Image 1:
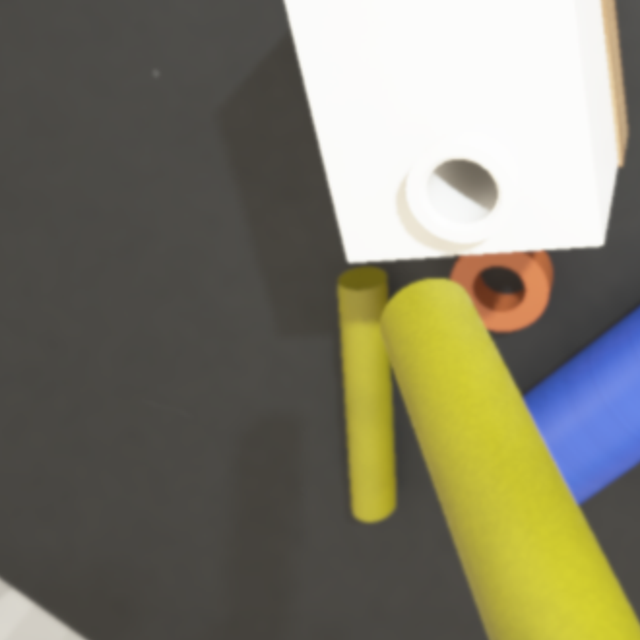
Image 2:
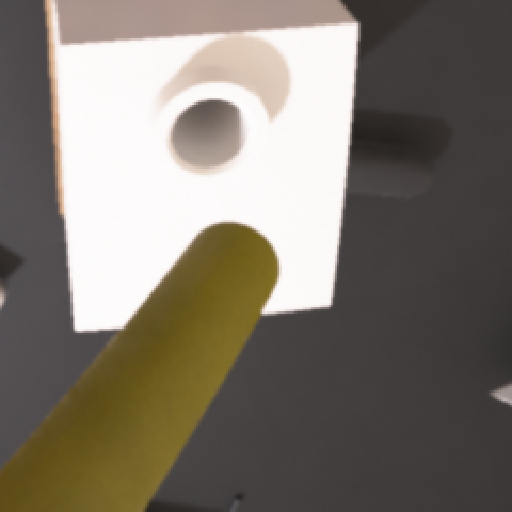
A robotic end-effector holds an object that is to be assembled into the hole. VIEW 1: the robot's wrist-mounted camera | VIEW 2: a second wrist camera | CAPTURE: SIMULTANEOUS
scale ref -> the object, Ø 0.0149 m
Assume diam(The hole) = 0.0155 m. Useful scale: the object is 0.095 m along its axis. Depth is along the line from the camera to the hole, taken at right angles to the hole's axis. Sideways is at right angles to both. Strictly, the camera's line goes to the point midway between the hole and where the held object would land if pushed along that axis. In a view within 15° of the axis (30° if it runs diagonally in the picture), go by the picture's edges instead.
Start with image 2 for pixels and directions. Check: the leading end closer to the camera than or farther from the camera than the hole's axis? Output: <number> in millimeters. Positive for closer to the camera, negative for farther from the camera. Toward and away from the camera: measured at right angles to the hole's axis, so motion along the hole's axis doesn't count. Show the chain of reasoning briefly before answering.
Image 2: leading end at [233, 265], hole at [211, 136]
Image 1: leading end at [426, 317], hole at [460, 194]
Let g be the gap along the axis, d the offset away from image 2's camera, and s the offset to the right in image 2
s ≈ -3.6 mm
In image 2 it looks 19.7 mm out along the axis: 0.52 g + 0.85 d + 0.02 s = 19.7
In image 1 it looks 20.2 mm out along the axis: 0.48 g - 0.52 d + 0.71 s = 20.2
Solving: g = 43.7 mm, d = -3.5 mm
So: 3.5
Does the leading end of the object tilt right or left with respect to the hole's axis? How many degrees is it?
Right, 24°
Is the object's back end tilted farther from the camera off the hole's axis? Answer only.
No
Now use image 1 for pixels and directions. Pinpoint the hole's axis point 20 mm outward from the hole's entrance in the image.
[435, 238]
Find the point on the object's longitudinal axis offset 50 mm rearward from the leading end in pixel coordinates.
[532, 560]
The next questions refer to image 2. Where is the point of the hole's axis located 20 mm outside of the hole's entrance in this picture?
[231, 192]
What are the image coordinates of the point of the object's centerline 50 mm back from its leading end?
[97, 459]
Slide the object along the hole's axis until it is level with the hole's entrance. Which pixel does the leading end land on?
[188, 127]
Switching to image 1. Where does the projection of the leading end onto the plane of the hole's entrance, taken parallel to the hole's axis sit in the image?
[483, 203]
